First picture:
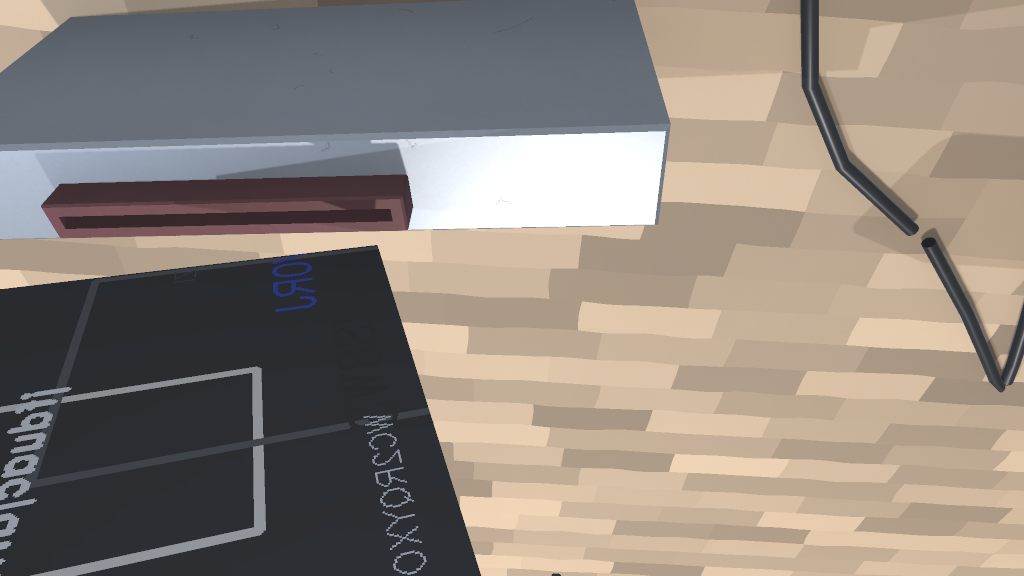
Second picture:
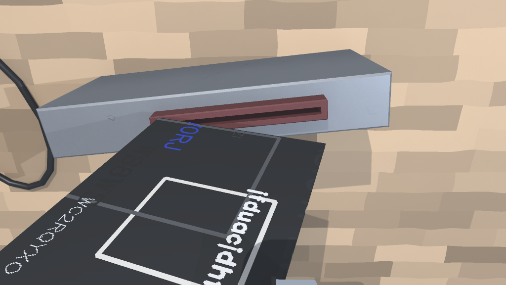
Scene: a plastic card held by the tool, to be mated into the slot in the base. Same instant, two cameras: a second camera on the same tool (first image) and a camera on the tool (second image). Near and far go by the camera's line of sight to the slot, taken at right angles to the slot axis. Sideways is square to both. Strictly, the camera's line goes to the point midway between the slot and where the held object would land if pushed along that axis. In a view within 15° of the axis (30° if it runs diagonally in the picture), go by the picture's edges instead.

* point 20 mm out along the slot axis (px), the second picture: (234, 141)
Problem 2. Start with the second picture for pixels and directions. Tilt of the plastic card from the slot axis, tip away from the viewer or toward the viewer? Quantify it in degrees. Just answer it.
toward, 13 degrees
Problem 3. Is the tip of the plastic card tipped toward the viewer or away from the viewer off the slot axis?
toward
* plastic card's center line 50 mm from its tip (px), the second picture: (139, 259)
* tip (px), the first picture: (199, 267)
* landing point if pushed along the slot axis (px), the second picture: (237, 117)
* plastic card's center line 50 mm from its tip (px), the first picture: (171, 536)
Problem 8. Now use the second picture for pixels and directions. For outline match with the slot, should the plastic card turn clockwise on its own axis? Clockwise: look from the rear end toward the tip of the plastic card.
no
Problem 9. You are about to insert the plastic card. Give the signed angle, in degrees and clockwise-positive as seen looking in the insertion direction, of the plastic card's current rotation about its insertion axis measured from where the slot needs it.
+6°
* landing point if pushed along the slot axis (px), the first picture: (225, 220)
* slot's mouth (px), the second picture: (238, 118)
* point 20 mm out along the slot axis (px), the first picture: (178, 303)
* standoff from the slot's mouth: 12 mm
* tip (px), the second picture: (236, 130)
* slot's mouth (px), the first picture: (224, 219)
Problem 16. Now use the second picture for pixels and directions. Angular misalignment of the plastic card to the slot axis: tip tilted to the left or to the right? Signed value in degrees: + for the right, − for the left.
+17
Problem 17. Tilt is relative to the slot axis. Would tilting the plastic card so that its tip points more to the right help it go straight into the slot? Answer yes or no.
no
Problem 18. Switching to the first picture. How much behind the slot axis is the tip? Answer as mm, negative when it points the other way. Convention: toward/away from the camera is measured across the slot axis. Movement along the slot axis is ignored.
0
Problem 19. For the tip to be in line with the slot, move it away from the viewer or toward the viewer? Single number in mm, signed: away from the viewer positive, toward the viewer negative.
0
